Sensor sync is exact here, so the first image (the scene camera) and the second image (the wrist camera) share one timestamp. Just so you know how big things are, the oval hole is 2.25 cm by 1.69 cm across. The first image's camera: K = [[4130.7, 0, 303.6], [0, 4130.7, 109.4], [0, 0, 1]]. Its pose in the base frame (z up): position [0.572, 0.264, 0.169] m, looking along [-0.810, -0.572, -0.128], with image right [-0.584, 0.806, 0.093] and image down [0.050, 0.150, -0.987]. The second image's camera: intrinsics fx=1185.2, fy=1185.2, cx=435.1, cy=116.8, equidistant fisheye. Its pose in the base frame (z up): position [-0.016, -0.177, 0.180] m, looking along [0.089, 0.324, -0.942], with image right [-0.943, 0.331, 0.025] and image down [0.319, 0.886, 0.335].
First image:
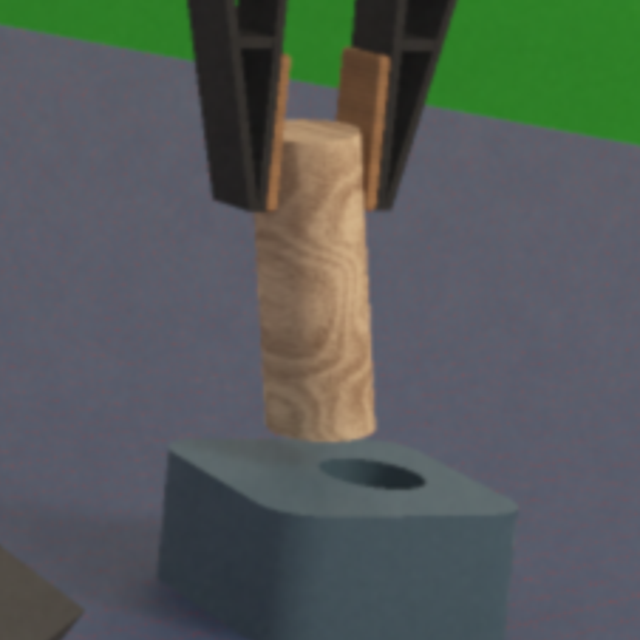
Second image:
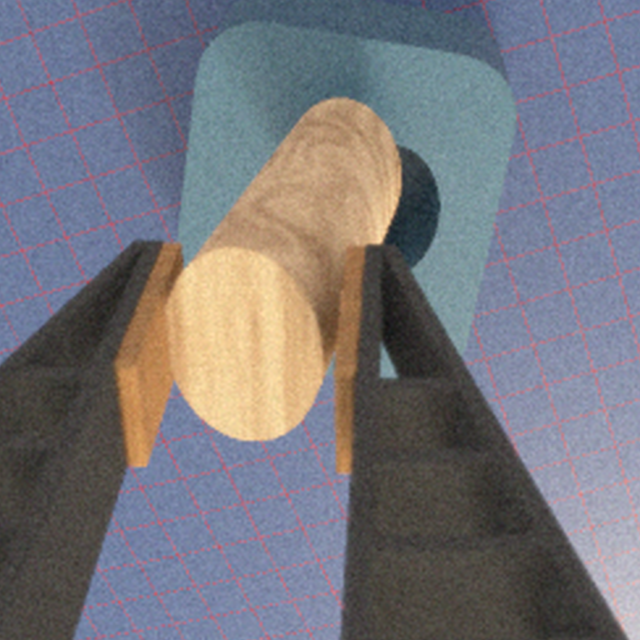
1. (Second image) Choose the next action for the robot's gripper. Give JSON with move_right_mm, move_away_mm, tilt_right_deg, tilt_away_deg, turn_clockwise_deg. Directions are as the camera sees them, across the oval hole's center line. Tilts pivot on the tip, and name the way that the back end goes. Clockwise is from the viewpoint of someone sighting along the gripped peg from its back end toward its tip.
{"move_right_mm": 6.0, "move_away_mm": 8.5, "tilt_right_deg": 9, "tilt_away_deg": 1, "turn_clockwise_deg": 9}
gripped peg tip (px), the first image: (319, 425)
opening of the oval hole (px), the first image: (372, 473)
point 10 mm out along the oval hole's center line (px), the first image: (378, 415)
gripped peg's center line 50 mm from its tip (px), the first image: (304, 133)
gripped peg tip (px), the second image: (342, 174)
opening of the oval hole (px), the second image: (381, 214)
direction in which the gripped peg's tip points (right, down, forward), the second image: [0.13, -0.30, 0.95]
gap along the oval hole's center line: 6.4 mm
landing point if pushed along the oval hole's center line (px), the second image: (344, 157)
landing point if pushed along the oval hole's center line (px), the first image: (316, 462)
